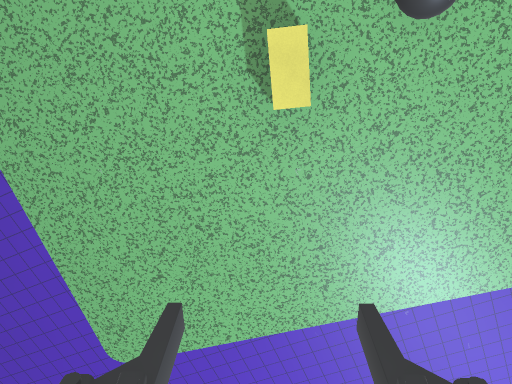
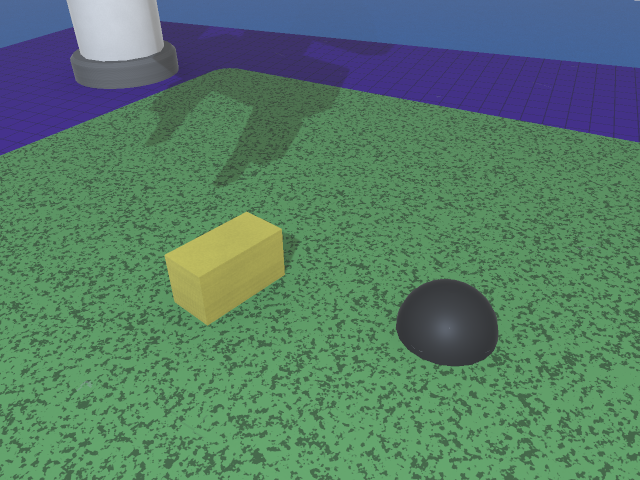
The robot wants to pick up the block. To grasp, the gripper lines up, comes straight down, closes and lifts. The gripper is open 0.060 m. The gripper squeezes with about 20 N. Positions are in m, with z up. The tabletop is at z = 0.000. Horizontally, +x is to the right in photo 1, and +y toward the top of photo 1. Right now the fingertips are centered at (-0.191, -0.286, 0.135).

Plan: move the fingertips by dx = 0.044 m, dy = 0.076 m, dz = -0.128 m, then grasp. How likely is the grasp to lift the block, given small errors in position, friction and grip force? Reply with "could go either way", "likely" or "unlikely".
unlikely

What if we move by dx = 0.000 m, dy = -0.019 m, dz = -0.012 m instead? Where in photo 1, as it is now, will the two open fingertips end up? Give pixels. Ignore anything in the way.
(194, 332) and (344, 333)

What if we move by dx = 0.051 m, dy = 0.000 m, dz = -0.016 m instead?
(323, 290) and (482, 290)

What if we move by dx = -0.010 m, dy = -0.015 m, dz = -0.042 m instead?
(184, 279) and (310, 279)

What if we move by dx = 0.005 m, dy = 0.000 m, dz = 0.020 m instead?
(183, 363) and (390, 365)

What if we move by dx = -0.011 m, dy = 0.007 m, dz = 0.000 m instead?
(150, 297) and (327, 298)

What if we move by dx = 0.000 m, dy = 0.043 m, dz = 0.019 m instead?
(152, 231) and (394, 230)

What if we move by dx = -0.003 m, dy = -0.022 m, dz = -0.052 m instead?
(204, 278) and (322, 278)

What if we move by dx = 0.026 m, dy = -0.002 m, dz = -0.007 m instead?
(257, 309) and (424, 309)
